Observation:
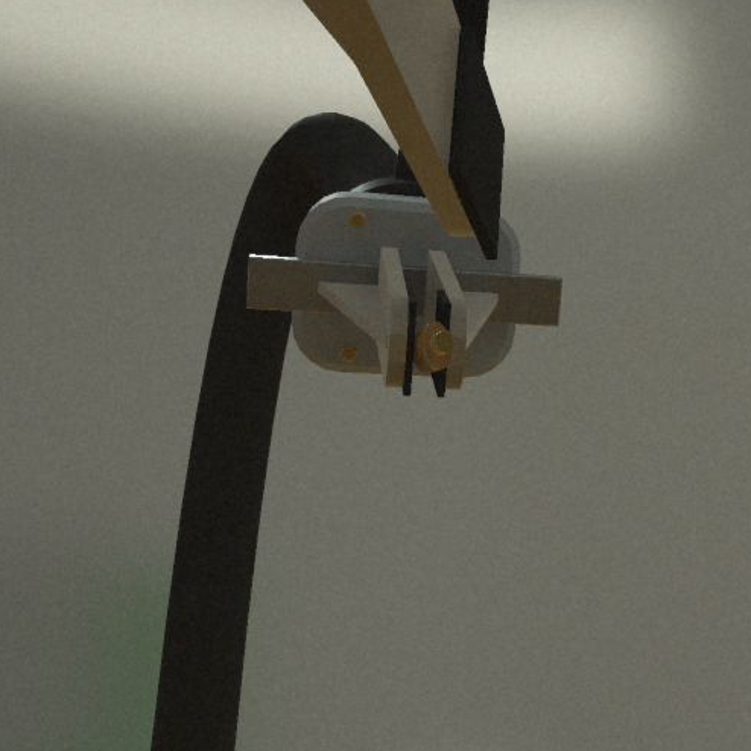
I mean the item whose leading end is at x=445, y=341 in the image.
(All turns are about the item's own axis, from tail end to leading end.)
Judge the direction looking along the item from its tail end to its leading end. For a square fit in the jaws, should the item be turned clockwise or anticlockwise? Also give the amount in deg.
Anticlockwise, 13°
